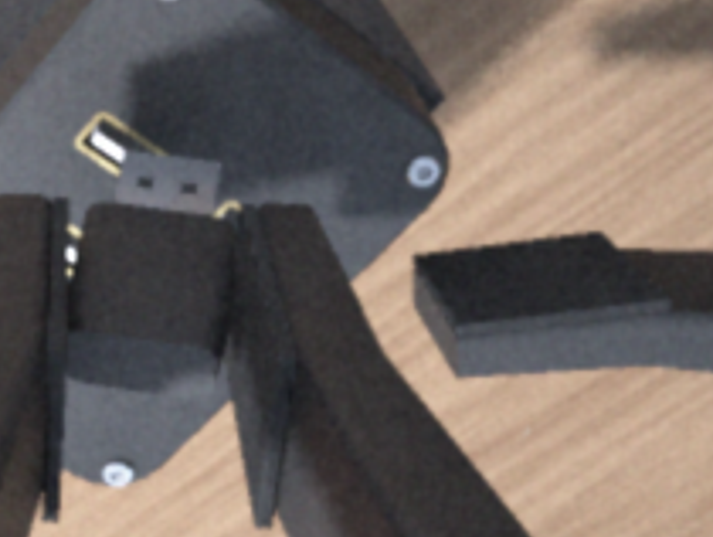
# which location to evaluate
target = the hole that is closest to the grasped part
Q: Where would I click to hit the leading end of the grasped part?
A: [170, 168]
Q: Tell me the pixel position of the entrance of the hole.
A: [128, 155]
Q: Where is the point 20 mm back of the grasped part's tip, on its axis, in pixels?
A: [152, 285]
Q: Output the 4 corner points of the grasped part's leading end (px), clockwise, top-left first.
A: [124, 148], [220, 161], [217, 188], [122, 175]
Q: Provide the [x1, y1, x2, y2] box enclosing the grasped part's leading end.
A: [122, 148, 220, 188]
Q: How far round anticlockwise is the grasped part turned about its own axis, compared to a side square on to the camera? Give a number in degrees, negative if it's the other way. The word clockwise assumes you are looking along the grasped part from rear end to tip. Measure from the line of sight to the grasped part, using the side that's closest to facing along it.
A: 3
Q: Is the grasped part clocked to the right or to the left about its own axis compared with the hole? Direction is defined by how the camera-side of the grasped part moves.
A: Left
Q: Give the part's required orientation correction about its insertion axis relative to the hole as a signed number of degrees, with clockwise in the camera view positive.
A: 35°
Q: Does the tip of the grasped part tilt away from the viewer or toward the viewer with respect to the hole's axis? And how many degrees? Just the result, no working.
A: 11 deg toward
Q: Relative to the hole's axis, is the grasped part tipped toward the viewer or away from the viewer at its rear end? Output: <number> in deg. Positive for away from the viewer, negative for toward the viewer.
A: 11
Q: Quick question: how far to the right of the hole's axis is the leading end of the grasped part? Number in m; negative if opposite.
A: 0.0051
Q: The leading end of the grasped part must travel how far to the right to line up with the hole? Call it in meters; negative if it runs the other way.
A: -0.0051
